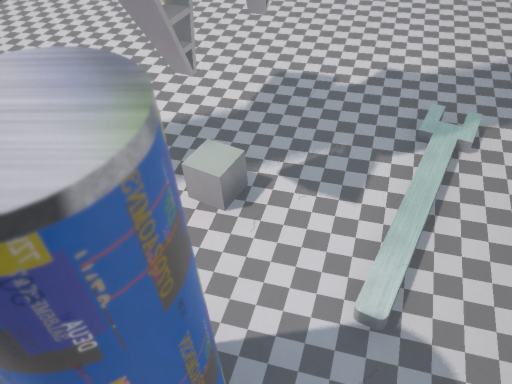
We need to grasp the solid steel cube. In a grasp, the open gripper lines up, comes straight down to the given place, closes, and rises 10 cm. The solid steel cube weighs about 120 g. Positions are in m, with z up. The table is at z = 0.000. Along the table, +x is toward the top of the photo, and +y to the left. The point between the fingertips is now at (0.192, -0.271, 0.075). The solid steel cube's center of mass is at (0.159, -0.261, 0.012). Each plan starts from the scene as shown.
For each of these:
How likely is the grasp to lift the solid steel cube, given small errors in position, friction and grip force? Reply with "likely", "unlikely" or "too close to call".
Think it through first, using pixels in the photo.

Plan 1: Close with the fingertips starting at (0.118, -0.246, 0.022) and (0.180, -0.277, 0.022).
Open fingertips: (176, 216) and (244, 136)
Their height above the table: 0.022 m
Way in: clear.
The fingers overlap it by 0.003 m from their tips.
Width at the pads: 0.024 m
Once gripped, the pads press on it head-on.
Weight: about 120 g
Center of mass: (216, 174), 0.005 m horizontally from the middle of where it's gripped
The pads can hold that.
Answer: likely

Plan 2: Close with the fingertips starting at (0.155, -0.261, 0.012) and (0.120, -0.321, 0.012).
Open fingertips: (215, 178) and (332, 220)
Their height above the table: 0.012 m
Way in: a finger hits the solid steel cube at (211, 154).
Answer: unlikely

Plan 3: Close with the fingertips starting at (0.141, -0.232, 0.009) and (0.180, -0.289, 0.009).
Open fingertips: (160, 203) and (265, 152)
Their height above the table: 0.009 m
Way in: clear.
The fingers overlap it by 0.016 m from their tips.
Width at the pads: 0.031 m
Once gripped, the pads press on it head-on.
Weight: about 120 g
Center of mass: (216, 174), 0.003 m horizontally from the middle of where it's gripped
The pads can hold that.
Answer: likely

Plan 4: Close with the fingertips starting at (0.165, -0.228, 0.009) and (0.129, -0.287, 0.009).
Open fingertips: (159, 173) and (263, 213)
Their height above the table: 0.009 m
Way in: clear.
The fingers overlap it by 0.015 m from their tips.
Width at the pads: 0.024 m
Once gripped, the pads press on it head-on.
Weight: about 120 g
Center of mass: (216, 174), 0.011 m horizontally from the middle of where it's gripped
The pads can hold that.
Answer: likely

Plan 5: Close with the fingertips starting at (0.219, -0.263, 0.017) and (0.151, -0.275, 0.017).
Open fingertips: (224, 107) and (239, 176)
Their height above the table: 0.017 m
Way in: a finger hits the solid steel cube at (229, 166).
Answer: unlikely

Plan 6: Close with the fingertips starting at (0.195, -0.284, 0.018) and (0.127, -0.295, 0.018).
Open fingertips: (255, 126) and (279, 205)
Their height above the table: 0.018 m
Way in: clear.
Between the pads: nothing. They close 0.006 m to the side of it.
Answer: unlikely

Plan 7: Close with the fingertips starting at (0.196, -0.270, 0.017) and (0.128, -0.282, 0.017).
Open fingertips: (233, 127) and (252, 205)
Their height above the table: 0.017 m
Way in: clear.
The fingers overlap it by 0.007 m from their tips.
They meet a corner or a slope.
That's too steep for friction to hold.
Answer: unlikely

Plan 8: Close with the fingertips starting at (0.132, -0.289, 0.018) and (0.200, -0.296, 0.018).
Open fingertips: (265, 197) and (276, 119)
Their height above the table: 0.018 m
Way in: clear.
Between the pads: nothing. They close 0.009 m to the side of it.
Answer: unlikely
